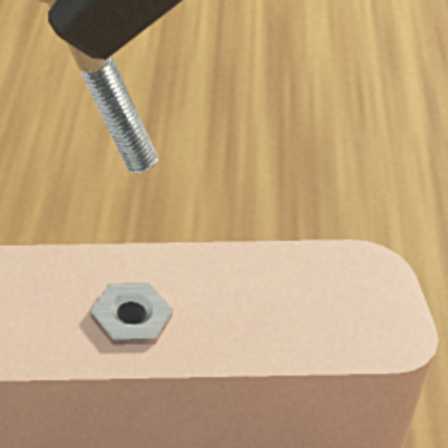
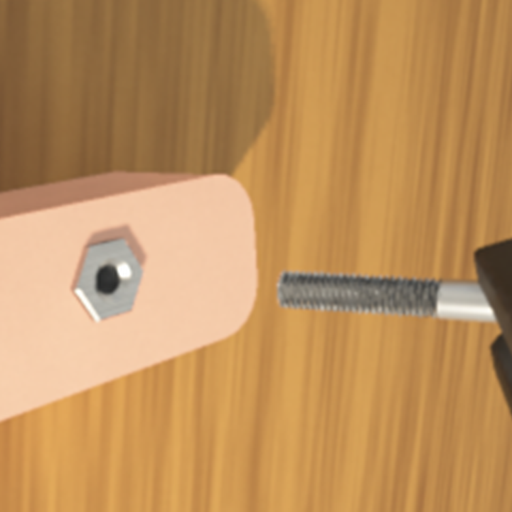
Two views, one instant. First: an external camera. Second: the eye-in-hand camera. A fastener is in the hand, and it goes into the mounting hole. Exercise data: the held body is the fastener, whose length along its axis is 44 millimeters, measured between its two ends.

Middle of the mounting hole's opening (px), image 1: (131, 308)
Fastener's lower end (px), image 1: (142, 162)
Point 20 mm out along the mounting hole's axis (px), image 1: (135, 239)
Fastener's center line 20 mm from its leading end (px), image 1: (102, 77)
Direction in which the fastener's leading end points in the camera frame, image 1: [0.38, 0.74, 0.56]
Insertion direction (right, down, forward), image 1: [0.00, 0.79, 0.62]
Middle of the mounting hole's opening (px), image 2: (112, 280)
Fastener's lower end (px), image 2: (282, 289)
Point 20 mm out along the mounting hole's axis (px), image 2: (182, 293)
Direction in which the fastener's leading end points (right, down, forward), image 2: [-0.88, -0.08, 0.47]
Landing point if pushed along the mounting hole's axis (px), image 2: (110, 261)
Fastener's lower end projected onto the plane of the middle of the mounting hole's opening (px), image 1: (132, 323)
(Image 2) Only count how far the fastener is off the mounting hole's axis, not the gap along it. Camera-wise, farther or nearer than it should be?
Nearer
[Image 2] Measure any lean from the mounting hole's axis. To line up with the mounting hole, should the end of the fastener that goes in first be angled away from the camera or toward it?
away
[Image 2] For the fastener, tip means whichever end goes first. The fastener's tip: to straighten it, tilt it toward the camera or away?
Away, by 21°.
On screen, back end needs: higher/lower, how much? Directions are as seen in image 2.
Lower, 6°
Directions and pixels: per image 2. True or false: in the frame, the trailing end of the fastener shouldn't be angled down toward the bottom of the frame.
False
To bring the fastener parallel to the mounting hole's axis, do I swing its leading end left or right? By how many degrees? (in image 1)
Left, 22°
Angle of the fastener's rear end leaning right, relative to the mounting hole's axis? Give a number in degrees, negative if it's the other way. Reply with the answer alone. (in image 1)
-22
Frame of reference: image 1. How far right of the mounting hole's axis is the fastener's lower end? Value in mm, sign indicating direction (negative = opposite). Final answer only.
0.3
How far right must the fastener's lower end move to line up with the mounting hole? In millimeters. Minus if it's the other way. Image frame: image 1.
-0.3
